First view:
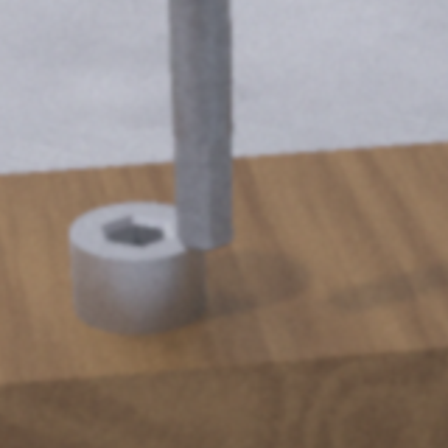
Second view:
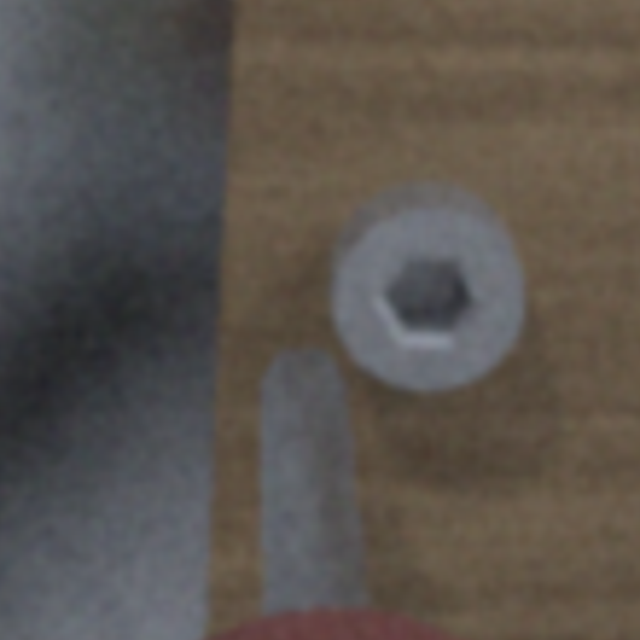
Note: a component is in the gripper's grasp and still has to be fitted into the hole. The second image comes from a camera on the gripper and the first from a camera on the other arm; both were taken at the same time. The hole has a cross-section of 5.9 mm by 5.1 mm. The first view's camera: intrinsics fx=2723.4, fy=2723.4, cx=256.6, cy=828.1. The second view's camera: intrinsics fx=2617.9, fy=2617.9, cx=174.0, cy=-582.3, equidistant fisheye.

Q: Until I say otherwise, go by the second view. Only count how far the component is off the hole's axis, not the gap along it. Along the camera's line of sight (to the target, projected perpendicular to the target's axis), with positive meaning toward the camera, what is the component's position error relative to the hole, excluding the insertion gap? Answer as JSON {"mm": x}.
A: {"mm": -4}

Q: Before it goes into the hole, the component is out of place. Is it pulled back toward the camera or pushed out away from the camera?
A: Pushed out

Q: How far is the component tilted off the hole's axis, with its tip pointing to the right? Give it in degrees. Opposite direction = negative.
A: -1

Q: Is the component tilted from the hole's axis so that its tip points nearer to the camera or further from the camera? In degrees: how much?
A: 0°

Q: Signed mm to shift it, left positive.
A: -9 mm

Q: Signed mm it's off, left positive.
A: 9 mm

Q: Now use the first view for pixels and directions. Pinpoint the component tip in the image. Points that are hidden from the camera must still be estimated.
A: (204, 241)

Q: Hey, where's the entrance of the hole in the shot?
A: (137, 230)

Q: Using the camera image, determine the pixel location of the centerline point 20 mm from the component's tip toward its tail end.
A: (200, 18)

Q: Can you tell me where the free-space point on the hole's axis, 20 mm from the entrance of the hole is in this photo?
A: (128, 15)

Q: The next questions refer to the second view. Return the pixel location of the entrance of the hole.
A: (429, 300)

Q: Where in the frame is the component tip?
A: (302, 380)

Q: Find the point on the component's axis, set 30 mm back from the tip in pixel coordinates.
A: (313, 559)

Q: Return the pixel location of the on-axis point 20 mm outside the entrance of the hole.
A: (449, 400)

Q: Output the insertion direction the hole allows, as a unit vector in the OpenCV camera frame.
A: [0.04, 0.04, 1.00]

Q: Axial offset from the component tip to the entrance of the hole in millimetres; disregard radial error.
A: 2 mm

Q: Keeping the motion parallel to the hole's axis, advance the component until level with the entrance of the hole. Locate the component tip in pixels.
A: (302, 370)

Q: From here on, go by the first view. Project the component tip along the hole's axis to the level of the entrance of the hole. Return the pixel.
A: (205, 263)

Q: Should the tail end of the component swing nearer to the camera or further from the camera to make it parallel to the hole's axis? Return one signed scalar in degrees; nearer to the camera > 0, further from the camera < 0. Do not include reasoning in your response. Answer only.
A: 1
